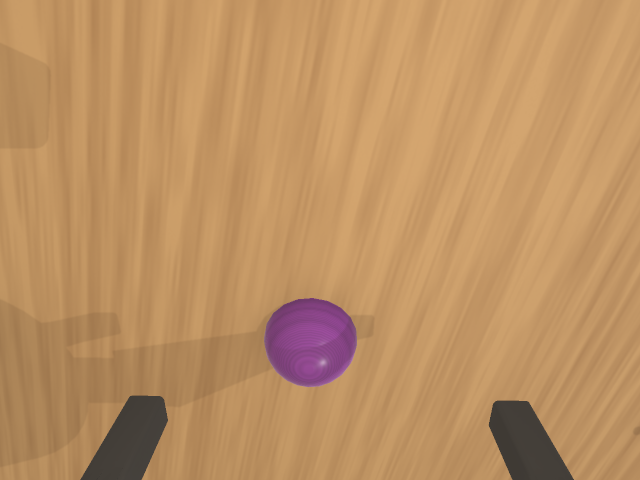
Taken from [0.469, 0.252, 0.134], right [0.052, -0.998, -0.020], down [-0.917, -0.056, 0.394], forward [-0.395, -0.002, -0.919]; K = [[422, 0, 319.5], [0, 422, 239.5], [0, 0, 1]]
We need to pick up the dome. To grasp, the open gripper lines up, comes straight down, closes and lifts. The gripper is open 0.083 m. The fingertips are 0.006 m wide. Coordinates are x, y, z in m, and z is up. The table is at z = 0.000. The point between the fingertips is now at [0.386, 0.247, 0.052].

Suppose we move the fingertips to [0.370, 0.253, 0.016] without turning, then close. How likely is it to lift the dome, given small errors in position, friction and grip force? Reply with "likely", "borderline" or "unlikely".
unlikely

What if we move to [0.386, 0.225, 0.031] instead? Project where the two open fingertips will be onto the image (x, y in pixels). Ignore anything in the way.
[263, 361] and [539, 364]

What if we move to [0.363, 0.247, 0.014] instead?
[209, 378] and [439, 381]

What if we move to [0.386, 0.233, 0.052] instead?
[222, 411] and [546, 416]

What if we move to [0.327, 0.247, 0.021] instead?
[209, 465] and [428, 469]
